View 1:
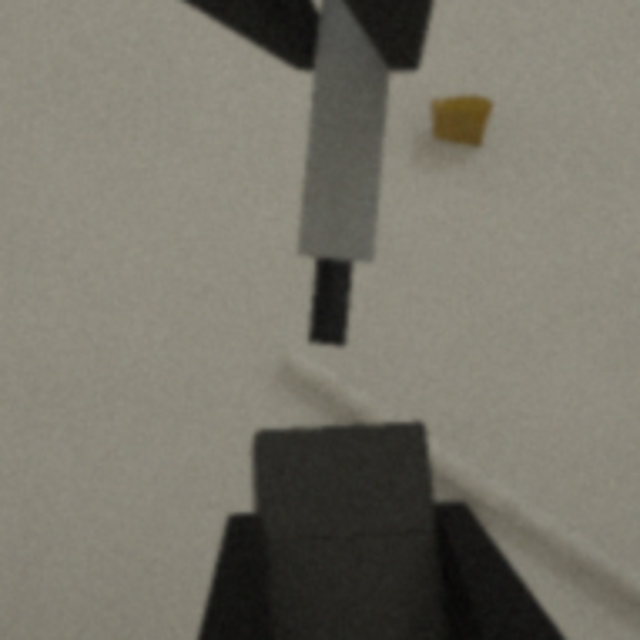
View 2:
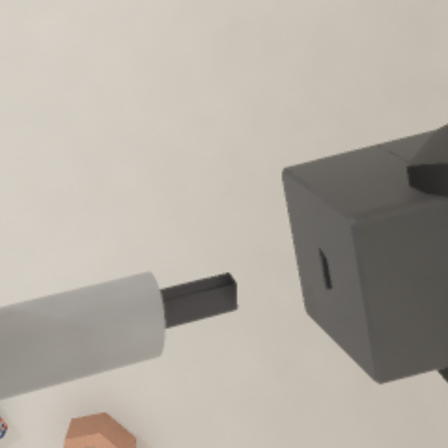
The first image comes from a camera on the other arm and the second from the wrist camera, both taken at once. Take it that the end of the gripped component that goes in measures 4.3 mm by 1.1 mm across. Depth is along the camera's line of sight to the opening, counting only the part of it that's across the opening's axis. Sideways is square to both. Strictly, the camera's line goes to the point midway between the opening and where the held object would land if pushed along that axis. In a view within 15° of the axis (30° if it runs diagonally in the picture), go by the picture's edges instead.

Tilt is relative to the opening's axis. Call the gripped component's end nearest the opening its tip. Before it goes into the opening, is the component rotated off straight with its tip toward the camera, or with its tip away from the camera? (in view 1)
It's rotated with its tip away from the camera.
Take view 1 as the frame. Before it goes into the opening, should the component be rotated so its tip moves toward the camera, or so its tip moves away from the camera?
It should be rotated so its tip moves toward the camera.
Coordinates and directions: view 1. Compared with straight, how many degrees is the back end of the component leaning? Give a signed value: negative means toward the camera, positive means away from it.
-14°
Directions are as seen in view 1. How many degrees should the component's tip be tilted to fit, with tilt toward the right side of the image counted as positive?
10°
